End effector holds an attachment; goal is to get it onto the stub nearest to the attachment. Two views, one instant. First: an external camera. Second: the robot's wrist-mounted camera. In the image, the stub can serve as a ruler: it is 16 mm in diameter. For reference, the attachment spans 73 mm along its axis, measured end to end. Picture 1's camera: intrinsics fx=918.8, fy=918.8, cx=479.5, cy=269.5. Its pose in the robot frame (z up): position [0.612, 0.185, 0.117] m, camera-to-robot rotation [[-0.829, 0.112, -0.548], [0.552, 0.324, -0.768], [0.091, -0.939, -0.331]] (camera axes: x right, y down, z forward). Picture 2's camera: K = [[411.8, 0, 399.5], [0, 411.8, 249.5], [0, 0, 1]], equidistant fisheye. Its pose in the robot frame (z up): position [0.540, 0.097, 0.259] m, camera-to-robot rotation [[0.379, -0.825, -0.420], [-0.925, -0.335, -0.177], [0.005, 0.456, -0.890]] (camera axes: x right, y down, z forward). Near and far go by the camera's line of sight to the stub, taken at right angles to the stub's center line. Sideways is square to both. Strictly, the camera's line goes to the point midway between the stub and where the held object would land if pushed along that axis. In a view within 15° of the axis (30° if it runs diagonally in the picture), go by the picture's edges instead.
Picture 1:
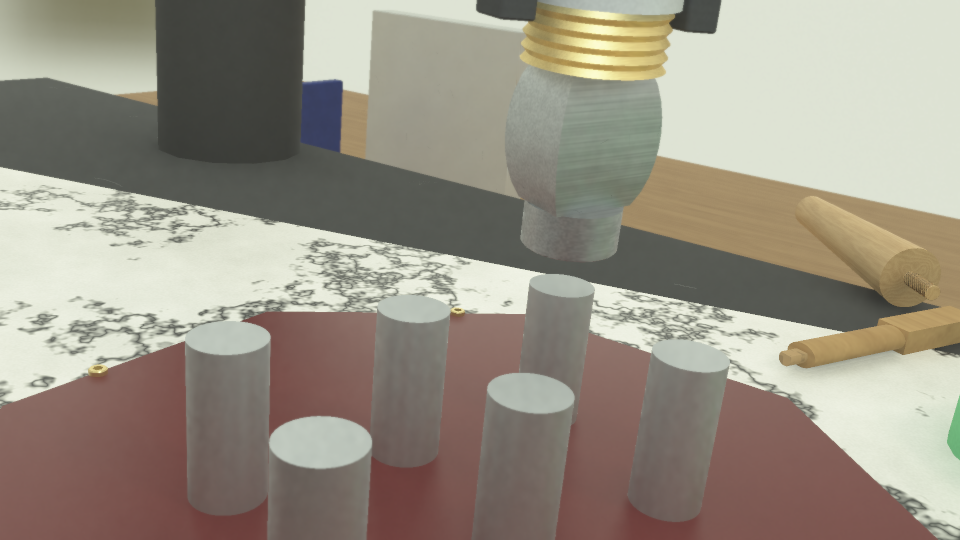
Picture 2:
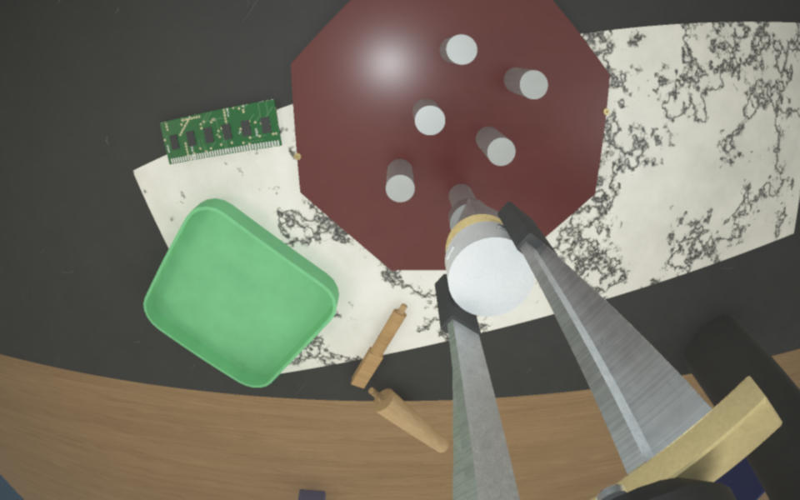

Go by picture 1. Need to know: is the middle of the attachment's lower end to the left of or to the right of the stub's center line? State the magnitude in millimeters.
0.2 mm right

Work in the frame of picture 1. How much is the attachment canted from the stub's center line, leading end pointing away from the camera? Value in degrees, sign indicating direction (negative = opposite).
4.6

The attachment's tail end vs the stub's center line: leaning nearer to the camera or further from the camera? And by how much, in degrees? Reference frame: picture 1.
4.6° nearer

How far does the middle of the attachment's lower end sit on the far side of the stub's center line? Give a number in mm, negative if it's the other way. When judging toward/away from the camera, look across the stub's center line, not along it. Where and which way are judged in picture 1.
-4.7
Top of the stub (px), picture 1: [562, 285]
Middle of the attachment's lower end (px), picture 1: [568, 243]
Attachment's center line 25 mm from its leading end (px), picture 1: [582, 140]
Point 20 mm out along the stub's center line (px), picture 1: [572, 206]
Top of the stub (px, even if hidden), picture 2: [469, 216]
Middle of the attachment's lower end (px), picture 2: [469, 217]
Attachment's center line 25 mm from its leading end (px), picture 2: [475, 233]
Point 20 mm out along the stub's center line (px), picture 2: [475, 230]
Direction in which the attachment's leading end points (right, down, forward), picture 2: [0.03, -0.39, 0.92]
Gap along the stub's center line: 12.3 mm
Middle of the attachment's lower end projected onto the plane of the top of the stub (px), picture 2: [465, 209]
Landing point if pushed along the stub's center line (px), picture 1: [562, 292]

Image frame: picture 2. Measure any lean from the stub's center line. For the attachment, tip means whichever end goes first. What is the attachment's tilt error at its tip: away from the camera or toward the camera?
The tip is off by 4.6° away from the camera.

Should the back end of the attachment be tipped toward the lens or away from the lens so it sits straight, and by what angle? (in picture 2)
Away from the lens, 4.6°

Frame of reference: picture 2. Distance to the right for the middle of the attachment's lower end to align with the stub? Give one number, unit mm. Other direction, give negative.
0.4

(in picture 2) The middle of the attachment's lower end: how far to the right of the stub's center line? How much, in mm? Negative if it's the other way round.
-0.4
